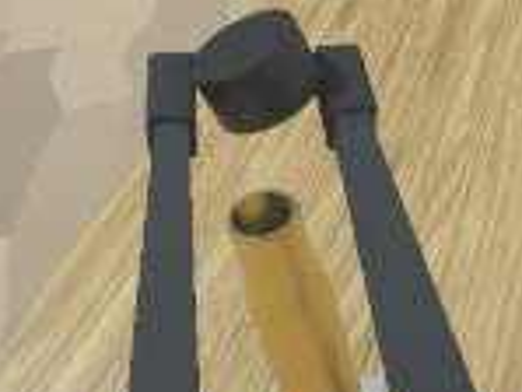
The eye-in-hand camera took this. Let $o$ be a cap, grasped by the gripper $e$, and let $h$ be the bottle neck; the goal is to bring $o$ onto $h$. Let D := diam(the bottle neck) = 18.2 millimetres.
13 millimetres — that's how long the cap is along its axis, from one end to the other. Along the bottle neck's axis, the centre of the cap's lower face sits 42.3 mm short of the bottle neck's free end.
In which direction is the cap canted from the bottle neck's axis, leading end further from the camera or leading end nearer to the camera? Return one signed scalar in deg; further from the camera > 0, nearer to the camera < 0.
-6.8

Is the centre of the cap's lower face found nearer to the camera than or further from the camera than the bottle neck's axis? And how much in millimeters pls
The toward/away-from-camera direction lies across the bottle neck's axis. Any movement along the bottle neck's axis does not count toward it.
nearer, 14.2 mm

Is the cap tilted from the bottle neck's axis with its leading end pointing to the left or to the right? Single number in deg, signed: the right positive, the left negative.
13.1

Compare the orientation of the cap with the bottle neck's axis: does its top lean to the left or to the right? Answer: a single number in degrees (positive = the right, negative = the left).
-13.1

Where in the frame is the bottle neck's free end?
(261, 214)

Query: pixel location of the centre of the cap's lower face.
(271, 96)

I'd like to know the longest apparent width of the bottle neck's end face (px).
77 px

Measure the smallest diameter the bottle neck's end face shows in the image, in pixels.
51 px

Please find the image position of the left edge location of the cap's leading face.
(219, 123)

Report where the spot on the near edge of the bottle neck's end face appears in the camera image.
(268, 240)

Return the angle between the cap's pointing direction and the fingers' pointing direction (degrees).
99.6 degrees

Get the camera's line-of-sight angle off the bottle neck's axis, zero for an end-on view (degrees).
47.4 degrees

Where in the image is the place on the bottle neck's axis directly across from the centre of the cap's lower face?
(215, 71)

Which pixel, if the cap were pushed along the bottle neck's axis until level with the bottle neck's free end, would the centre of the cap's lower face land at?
(313, 243)

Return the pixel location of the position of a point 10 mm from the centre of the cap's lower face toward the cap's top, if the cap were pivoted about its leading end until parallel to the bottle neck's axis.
(259, 54)
